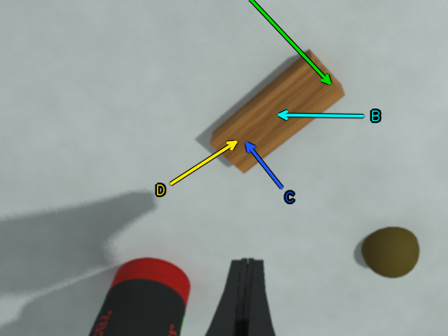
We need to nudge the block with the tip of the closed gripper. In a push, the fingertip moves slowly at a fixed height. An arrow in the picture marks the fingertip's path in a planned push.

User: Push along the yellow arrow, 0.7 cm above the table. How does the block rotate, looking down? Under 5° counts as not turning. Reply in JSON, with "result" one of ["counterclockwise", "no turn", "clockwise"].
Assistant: {"result": "no turn"}
